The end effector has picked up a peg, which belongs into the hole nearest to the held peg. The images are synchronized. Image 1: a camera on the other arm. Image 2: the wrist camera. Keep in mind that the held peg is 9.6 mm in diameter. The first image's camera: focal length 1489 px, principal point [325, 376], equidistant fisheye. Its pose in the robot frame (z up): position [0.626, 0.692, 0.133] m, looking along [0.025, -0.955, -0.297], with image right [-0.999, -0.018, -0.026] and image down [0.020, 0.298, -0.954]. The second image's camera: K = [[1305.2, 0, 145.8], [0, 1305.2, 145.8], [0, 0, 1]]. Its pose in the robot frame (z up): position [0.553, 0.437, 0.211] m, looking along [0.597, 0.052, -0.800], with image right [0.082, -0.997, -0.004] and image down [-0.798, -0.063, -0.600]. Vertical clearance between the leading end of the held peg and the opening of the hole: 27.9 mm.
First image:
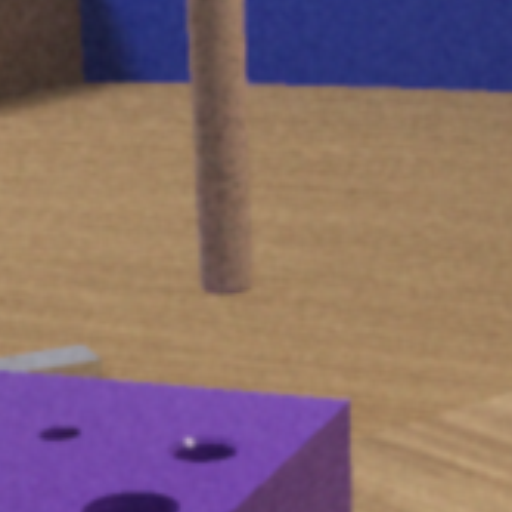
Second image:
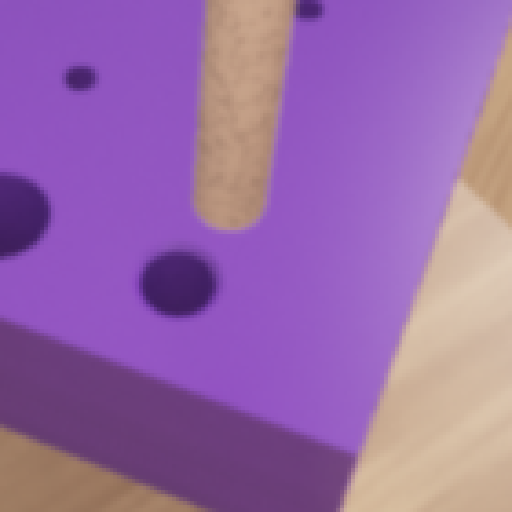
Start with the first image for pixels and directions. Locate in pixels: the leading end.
[227, 289]
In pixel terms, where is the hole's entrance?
[205, 448]
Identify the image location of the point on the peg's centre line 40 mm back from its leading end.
[217, 66]
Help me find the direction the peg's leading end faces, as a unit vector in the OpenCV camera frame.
[0.03, 0.96, 0.29]
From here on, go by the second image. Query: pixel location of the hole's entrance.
[177, 279]
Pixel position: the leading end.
[228, 203]
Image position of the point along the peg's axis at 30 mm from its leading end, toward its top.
[244, 53]
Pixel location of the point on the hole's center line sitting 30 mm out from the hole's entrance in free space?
[180, 162]
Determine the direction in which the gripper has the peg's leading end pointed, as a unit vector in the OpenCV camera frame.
[-0.01, 0.60, 0.80]
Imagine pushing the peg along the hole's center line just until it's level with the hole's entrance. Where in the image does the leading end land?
[220, 310]
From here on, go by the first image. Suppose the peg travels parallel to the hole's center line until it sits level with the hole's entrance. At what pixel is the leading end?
[234, 436]
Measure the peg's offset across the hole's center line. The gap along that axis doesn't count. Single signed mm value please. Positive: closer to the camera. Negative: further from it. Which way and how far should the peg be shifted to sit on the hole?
6
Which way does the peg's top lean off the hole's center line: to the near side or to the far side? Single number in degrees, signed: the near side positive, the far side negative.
-1
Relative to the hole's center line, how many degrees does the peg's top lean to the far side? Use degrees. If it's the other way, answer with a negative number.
+1
